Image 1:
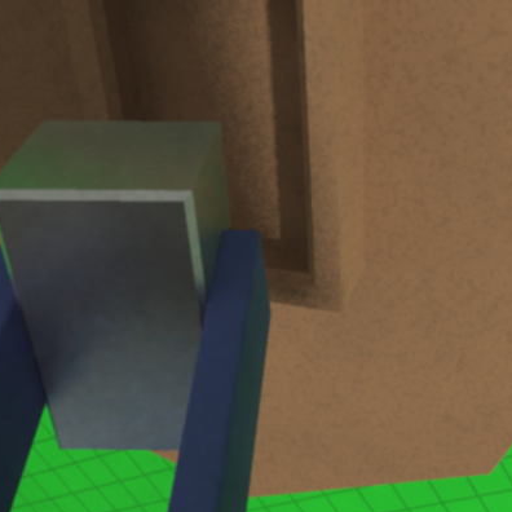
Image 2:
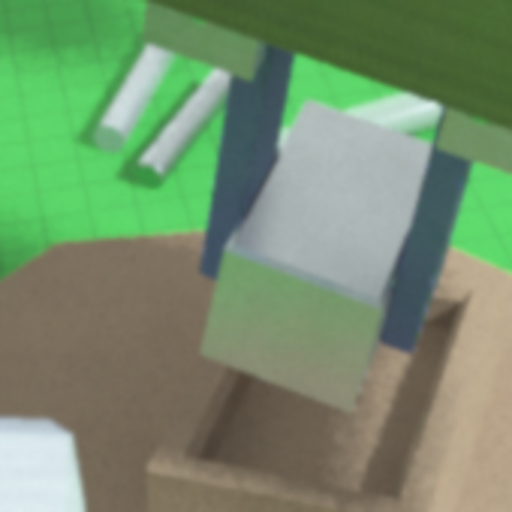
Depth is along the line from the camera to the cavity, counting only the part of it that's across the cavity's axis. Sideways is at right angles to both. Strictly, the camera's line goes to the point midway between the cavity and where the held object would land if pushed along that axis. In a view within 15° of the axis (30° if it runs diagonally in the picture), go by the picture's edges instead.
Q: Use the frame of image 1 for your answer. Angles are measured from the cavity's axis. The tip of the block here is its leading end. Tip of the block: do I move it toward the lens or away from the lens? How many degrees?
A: Toward the lens, 10.1°
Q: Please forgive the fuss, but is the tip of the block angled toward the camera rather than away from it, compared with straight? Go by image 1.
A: No
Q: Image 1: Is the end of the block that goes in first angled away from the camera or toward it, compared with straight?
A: away
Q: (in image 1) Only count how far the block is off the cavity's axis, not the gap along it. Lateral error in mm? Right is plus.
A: 6 mm
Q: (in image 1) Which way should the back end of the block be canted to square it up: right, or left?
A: It should be canted left.
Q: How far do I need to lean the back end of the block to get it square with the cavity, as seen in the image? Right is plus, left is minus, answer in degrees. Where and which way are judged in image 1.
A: -10.1°
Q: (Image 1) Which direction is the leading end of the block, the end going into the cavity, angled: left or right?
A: left
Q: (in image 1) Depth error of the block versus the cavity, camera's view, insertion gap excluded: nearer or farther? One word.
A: farther
